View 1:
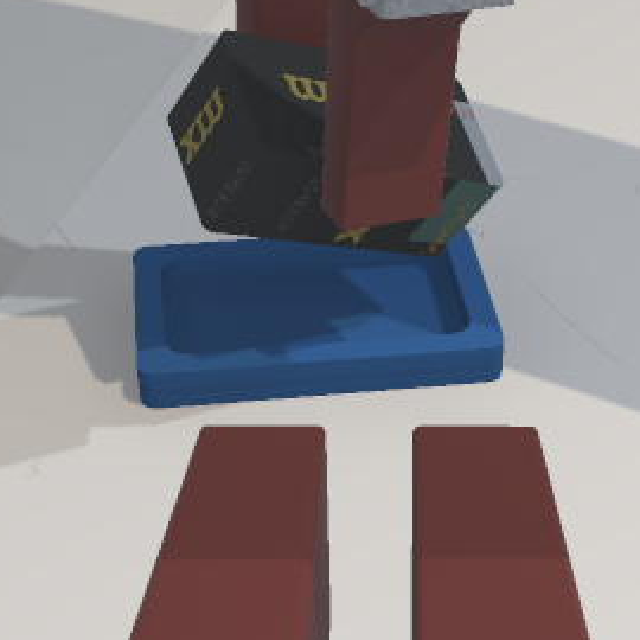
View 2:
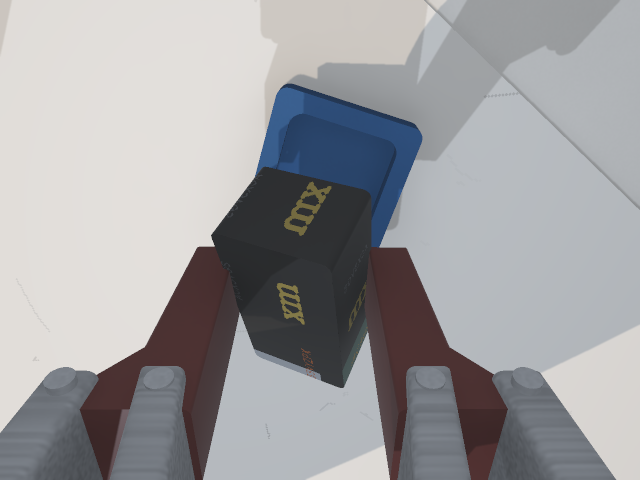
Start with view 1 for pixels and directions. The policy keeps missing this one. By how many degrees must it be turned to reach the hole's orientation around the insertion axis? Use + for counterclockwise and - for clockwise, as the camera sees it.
-17°

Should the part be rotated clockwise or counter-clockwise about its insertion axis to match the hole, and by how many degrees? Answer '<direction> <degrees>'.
clockwise 17

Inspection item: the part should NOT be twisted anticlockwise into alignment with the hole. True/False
True

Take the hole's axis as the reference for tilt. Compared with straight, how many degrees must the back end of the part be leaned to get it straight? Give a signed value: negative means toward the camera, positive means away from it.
+13°

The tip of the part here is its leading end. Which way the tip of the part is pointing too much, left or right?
It points too much to the left.

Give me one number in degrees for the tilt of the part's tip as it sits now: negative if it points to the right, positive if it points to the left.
+30°

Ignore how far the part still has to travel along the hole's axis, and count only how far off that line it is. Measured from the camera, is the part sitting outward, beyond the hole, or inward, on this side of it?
Outward
